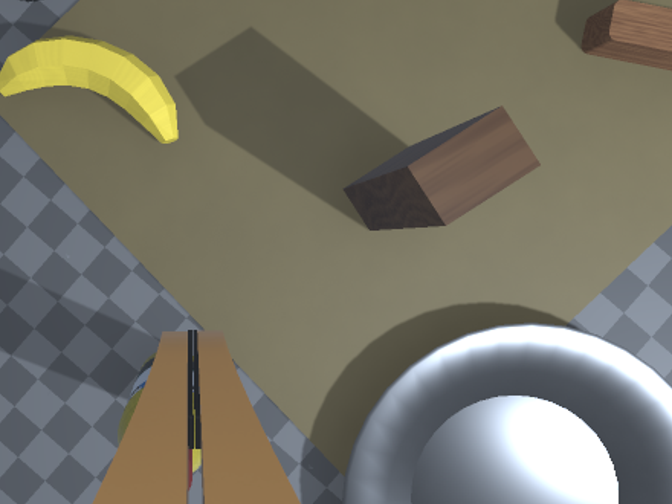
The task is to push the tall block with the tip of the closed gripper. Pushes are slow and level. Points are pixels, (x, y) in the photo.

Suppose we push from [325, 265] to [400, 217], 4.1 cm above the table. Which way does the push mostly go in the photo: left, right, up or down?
right

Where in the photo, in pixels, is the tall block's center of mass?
[424, 179]

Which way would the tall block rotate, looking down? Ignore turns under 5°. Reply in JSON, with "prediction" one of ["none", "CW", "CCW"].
{"prediction": "CCW"}
